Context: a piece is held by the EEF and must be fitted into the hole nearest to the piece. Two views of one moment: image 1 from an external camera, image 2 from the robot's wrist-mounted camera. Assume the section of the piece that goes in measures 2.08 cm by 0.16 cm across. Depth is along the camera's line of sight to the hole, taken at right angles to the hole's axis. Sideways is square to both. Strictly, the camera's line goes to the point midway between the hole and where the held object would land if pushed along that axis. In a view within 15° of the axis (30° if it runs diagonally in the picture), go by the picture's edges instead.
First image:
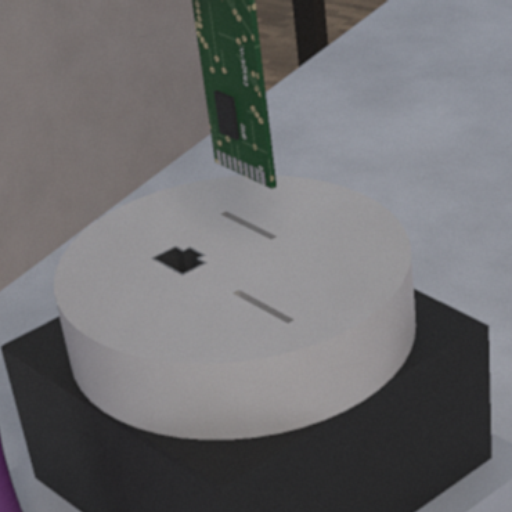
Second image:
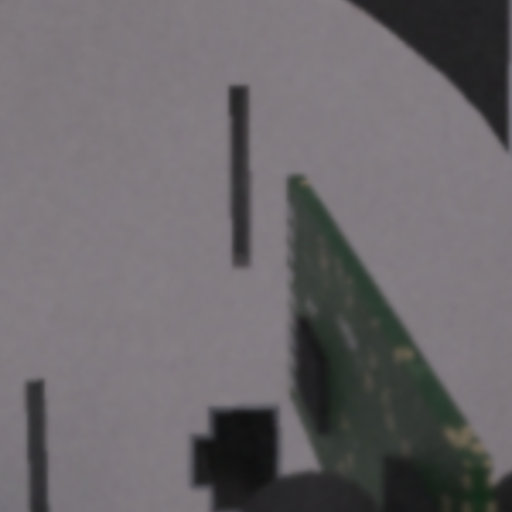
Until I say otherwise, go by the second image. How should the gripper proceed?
It's lined up and straight, so slide it straight in.
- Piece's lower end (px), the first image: (245, 175)
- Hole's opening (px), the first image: (262, 306)
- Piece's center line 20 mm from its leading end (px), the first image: (235, 97)
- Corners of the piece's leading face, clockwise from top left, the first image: (215, 162), (220, 160), (277, 187), (272, 190)
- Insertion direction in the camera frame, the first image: [0.03, 0.79, 0.61]
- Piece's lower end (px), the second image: (296, 284)
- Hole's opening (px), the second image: (240, 177)
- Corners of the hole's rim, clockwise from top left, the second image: (229, 85), (248, 84), (251, 268), (232, 268)
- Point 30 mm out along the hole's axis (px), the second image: (283, 260)
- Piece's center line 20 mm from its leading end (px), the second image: (338, 366)
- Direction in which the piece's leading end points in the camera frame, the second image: [-0.01, -0.14, 0.99]
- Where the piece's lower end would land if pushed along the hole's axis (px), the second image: (240, 177)
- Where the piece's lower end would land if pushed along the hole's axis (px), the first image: (262, 306)
